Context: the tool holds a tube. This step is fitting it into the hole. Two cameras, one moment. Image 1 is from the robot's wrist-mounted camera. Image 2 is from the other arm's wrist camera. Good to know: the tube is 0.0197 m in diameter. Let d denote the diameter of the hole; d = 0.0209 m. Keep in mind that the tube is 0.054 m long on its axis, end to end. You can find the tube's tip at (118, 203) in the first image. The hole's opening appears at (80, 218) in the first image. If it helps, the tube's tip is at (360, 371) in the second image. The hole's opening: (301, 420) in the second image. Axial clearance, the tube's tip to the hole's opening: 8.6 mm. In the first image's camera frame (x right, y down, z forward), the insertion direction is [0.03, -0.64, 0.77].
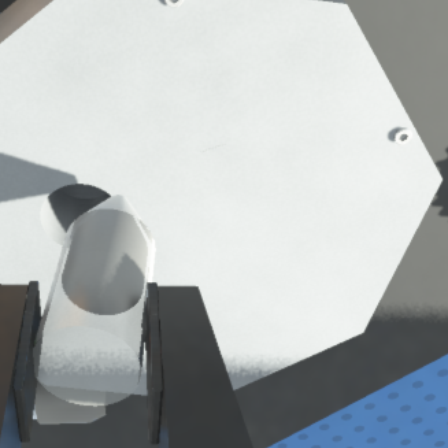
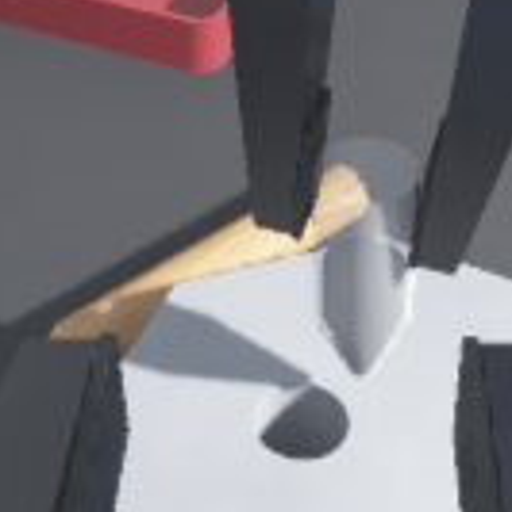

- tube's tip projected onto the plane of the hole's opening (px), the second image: (356, 395)
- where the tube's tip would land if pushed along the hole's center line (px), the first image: (118, 184)
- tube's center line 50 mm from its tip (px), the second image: (365, 187)
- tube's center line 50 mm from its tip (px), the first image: (88, 350)

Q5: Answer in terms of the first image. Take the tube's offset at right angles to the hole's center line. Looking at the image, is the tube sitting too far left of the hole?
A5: No

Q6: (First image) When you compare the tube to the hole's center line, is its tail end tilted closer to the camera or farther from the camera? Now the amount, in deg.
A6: closer, 2°

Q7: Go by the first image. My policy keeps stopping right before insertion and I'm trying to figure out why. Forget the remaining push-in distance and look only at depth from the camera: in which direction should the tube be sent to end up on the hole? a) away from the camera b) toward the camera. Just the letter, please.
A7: a

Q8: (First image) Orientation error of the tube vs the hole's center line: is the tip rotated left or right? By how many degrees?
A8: right, 6°
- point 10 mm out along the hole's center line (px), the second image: (304, 391)
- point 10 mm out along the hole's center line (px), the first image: (78, 241)

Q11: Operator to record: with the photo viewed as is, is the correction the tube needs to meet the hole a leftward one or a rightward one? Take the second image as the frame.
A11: Leftward

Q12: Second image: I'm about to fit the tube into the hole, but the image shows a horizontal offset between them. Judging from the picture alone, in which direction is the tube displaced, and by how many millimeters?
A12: Right, 11.0 mm.
